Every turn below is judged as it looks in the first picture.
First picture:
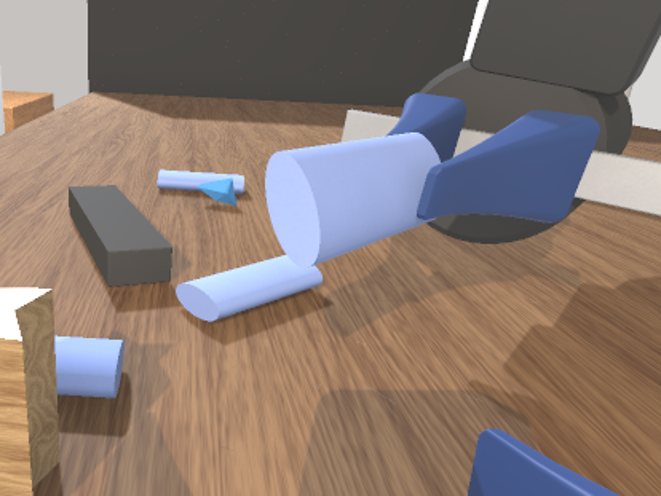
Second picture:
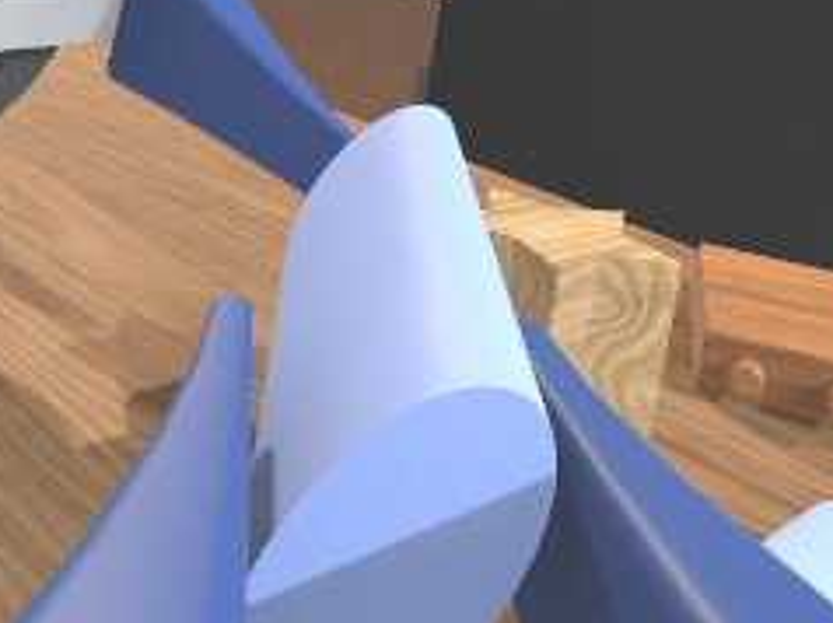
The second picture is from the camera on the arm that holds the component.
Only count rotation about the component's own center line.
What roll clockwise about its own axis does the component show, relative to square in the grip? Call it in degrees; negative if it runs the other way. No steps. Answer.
-29
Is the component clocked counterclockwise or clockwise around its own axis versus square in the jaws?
counterclockwise
